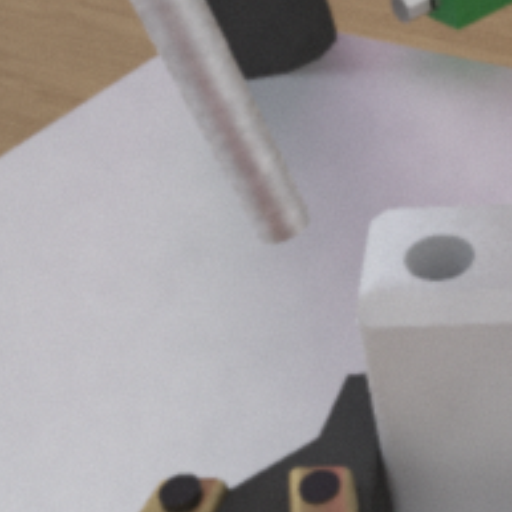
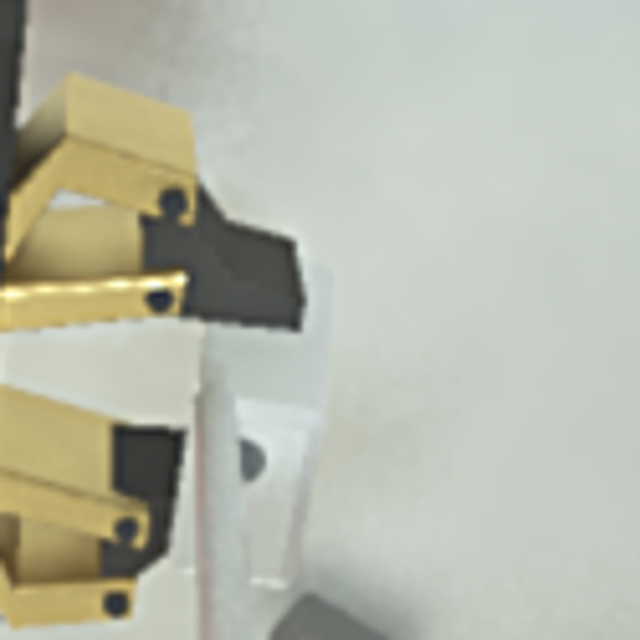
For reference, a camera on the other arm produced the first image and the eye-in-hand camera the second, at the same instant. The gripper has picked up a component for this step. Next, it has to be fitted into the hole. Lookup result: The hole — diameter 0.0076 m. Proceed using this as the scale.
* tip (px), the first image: (284, 225)
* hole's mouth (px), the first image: (439, 257)
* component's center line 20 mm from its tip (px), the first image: (193, 49)
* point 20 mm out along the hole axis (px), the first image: (420, 96)
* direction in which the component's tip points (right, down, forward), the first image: [0.31, 0.81, 0.50]
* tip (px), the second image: (214, 400)
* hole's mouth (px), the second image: (239, 460)
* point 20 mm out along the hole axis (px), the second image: (230, 540)
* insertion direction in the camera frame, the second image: [0.06, -0.52, 0.85]
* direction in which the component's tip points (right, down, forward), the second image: [-0.02, -0.31, 0.95]
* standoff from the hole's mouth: 9.0 mm
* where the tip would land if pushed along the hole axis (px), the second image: (219, 367)
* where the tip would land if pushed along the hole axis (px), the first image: (300, 294)
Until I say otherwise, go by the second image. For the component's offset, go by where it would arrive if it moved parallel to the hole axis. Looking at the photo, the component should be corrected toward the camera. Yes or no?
No
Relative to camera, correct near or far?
Far
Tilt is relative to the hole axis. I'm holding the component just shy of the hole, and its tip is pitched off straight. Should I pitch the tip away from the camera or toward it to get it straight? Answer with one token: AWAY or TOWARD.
TOWARD
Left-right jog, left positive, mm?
-4.4 mm
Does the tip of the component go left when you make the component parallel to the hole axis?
no
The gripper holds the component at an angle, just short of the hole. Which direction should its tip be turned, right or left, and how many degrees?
Right, 3 degrees
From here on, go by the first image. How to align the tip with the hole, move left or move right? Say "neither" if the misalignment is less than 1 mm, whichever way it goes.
right
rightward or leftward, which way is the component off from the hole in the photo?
leftward
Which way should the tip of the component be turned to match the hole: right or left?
Left
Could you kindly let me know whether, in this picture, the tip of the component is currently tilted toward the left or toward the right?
The tip is tilted toward the right.
